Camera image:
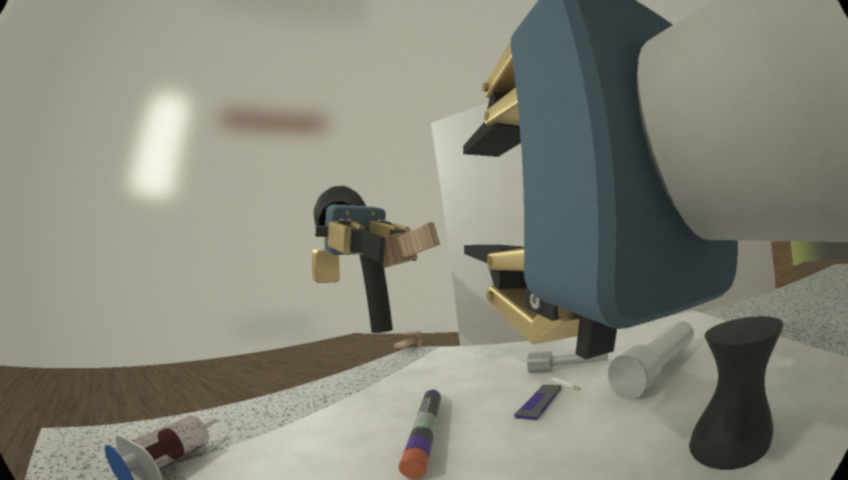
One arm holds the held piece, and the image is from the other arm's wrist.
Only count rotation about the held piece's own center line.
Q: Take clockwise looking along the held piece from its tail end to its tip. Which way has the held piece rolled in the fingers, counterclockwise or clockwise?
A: clockwise
